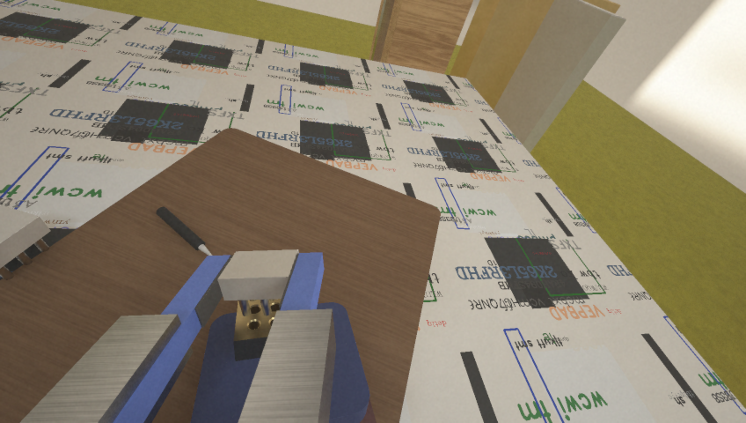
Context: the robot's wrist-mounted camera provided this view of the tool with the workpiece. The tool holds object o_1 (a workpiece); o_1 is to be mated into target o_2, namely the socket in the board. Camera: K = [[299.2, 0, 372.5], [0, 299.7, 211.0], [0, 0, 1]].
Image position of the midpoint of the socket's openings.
x=275, y=314
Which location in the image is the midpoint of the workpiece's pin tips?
x=270, y=305
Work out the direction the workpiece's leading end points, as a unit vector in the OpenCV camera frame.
[0.02, 0.89, 0.45]
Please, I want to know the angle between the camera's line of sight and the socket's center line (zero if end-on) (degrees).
43°
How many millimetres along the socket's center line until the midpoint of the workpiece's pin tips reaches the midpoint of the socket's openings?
7.9 mm
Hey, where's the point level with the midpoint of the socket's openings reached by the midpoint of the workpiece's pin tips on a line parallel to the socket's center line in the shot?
x=270, y=314
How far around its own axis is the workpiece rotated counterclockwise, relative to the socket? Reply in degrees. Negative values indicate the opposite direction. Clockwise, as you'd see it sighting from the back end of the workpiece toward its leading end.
-15
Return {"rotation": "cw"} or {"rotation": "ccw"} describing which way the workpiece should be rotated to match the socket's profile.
{"rotation": "ccw"}
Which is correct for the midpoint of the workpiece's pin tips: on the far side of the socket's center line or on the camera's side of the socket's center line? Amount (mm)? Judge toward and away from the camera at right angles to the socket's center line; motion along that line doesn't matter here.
camera's side, 0.1 mm
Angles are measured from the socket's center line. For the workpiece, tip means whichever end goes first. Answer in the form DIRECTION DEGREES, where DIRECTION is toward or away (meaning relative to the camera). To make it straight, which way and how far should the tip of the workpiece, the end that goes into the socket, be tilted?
away 3
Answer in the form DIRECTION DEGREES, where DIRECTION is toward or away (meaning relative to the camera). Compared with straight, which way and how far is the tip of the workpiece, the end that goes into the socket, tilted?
toward 3
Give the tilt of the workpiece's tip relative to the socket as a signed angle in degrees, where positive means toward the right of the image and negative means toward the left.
+9°
